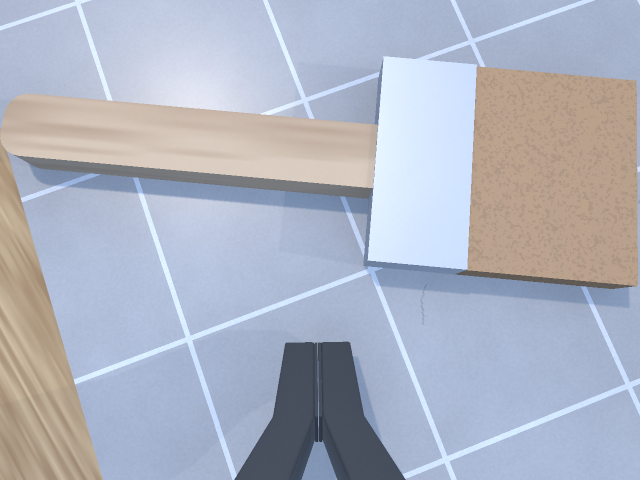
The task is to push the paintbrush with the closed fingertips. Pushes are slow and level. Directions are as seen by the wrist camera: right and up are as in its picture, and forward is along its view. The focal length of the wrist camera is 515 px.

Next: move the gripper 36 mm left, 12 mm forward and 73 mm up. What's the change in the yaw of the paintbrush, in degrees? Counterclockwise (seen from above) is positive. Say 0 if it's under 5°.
-18
